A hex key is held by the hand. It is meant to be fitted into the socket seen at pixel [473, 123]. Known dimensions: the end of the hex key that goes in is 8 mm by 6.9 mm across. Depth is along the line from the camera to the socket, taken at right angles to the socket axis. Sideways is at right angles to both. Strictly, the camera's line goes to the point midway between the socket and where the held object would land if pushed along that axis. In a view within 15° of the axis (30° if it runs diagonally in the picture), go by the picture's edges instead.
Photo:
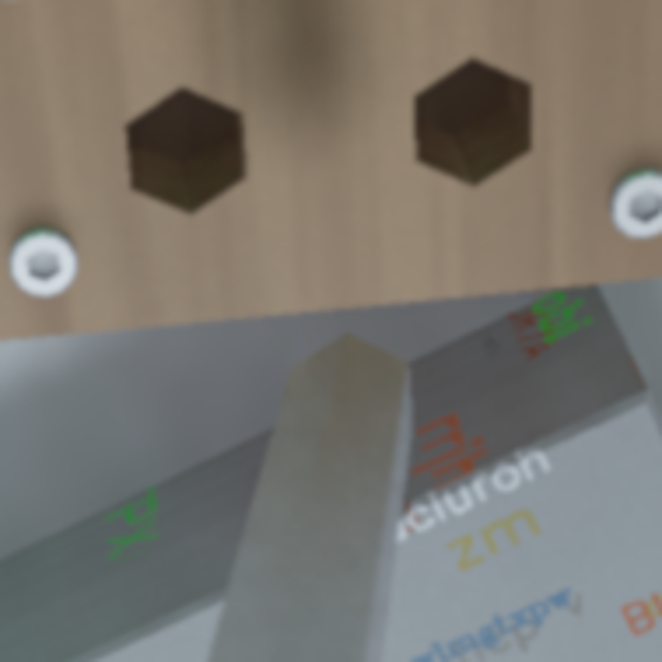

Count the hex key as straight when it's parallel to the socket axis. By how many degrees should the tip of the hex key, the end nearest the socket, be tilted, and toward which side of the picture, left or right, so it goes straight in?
7° to the left
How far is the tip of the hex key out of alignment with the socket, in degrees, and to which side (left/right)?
7 degrees, right
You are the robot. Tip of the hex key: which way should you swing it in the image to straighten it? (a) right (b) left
b
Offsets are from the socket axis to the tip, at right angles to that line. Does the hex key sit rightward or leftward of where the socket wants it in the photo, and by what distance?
Leftward, 12.1 mm
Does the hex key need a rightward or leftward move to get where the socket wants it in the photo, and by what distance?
Rightward, 12.1 mm
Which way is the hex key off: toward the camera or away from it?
Away from the camera, 7.1 mm.
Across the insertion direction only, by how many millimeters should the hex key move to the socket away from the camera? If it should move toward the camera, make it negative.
-7.1 mm
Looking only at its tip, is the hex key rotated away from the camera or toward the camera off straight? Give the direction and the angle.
Away from the camera, 11°
